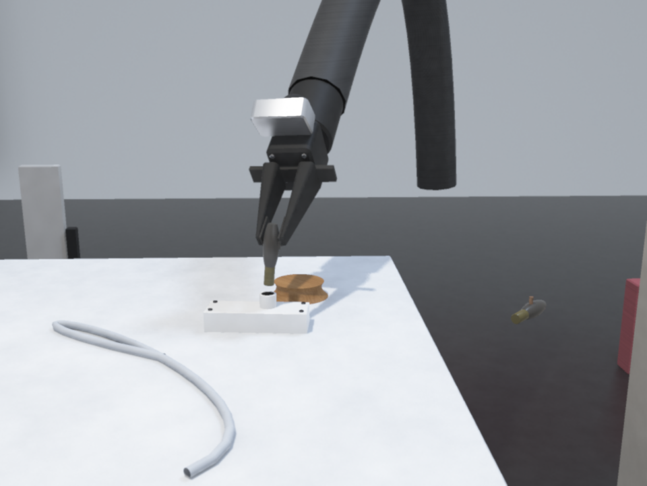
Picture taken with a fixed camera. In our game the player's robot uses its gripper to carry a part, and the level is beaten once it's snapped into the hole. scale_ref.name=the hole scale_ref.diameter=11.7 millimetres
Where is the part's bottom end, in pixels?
[268, 284]
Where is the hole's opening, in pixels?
[267, 293]
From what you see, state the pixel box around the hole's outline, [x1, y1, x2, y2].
[261, 291, 273, 295]
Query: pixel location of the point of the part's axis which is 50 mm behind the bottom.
[271, 233]
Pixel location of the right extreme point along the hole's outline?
[273, 293]
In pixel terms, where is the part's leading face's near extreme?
[268, 286]
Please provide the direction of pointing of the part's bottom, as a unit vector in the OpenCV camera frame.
[-0.08, 0.98, 0.20]
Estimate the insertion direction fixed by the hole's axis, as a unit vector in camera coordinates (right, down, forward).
[0.00, 0.97, 0.24]
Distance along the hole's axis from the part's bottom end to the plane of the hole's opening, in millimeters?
9.3 mm
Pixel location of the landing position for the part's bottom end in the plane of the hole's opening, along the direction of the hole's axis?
[268, 294]
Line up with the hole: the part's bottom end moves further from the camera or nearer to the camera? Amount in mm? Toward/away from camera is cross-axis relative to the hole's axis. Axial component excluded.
Unclear from this view: somewhere between 6.0 mm nearer and 7.0 mm further. A closer look or another angle would help.
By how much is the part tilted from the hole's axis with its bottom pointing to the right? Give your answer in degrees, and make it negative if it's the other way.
-5
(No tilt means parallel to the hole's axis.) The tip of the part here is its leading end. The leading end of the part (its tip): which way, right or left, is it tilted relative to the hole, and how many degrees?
Left, 5°
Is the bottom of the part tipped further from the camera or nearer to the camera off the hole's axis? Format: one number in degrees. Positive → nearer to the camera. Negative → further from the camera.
2
